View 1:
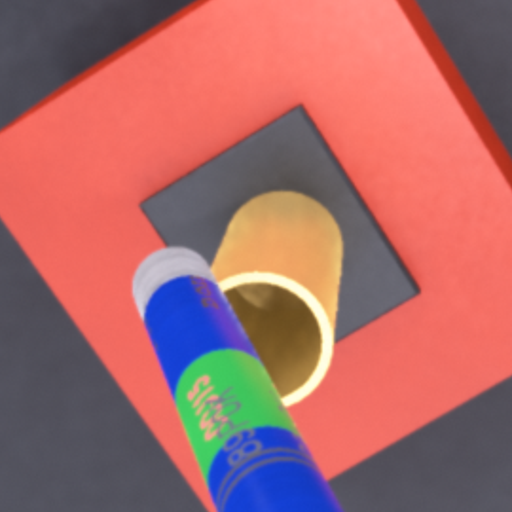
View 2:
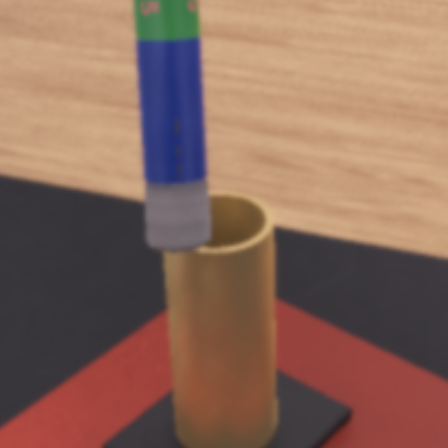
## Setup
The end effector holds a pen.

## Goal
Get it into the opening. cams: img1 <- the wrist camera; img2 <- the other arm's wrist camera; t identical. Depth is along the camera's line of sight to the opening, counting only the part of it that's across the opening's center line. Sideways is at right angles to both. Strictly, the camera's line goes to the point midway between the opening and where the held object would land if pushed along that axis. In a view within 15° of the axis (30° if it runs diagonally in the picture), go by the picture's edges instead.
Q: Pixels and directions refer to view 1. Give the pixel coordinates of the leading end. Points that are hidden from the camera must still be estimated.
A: (171, 282)
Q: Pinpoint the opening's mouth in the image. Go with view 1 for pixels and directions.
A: (259, 342)
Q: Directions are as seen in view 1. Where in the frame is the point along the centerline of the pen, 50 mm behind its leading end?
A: (258, 469)
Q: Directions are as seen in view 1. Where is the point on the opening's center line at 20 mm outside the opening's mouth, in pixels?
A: (244, 399)
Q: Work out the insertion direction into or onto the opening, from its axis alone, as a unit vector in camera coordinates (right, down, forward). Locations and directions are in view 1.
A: [0.00, -0.26, 0.97]
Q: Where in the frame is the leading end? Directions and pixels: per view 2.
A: (179, 245)
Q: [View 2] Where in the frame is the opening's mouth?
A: (217, 220)
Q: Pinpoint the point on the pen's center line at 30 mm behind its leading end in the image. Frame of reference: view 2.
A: (169, 57)
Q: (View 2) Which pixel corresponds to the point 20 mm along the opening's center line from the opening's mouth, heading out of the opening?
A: (213, 117)
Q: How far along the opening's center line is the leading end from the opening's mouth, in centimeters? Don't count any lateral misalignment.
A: 0.40 cm
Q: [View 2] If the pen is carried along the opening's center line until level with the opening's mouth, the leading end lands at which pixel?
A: (180, 265)
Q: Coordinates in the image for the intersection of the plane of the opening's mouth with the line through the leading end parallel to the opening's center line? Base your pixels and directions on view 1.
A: (176, 273)
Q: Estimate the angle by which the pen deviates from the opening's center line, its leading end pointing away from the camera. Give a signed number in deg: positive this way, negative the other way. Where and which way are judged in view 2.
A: -18
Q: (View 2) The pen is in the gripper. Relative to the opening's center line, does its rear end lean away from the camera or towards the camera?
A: away
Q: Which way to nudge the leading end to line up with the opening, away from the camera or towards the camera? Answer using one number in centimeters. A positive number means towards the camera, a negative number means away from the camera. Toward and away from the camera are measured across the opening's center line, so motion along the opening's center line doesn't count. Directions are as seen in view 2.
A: -1.26
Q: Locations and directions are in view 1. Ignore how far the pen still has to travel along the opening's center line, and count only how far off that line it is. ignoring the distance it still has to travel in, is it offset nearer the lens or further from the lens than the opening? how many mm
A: nearer the lens, 5.1 mm
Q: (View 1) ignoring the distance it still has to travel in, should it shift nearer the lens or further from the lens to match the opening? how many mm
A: further from the lens, 5.1 mm
